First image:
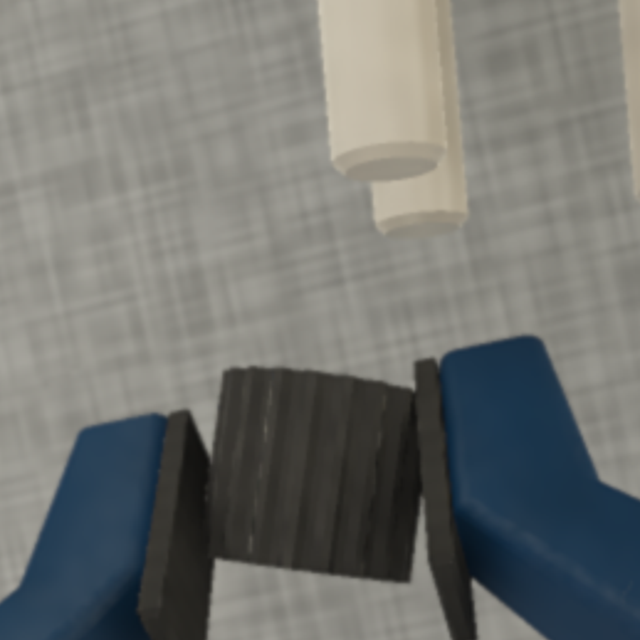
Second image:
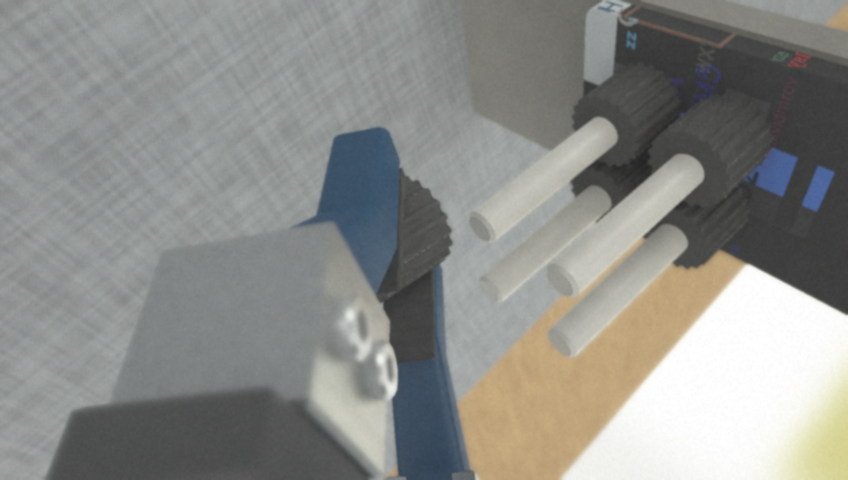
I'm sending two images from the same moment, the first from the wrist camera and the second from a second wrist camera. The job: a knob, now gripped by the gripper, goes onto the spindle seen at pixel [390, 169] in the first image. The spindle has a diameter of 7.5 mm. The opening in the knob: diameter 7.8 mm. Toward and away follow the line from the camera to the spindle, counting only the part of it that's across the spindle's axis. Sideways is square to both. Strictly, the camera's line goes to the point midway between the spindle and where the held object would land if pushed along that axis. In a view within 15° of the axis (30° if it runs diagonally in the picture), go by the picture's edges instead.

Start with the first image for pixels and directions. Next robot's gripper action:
Swing the knob's back end 12° right and 3° away from the camera, pivoting on its leading end. Move the knob 5.9 mm right and 25.3 mm towards the camera. Then slide it straight on.
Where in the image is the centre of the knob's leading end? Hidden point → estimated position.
(328, 386)
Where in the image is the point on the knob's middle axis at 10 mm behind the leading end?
(313, 503)
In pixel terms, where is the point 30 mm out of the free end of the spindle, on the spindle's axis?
(429, 629)
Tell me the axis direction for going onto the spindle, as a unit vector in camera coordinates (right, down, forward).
[-0.08, -1.00, -0.01]
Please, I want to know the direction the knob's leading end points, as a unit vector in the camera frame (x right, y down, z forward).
[0.13, -0.99, 0.03]
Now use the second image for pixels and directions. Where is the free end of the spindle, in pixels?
(559, 282)
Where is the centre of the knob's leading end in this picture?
(417, 220)
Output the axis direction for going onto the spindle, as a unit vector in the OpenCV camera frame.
[0.75, -0.57, 0.35]
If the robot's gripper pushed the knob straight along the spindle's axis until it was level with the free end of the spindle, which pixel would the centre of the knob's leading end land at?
(461, 187)
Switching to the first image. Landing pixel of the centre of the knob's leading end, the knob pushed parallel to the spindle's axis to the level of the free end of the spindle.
(317, 252)
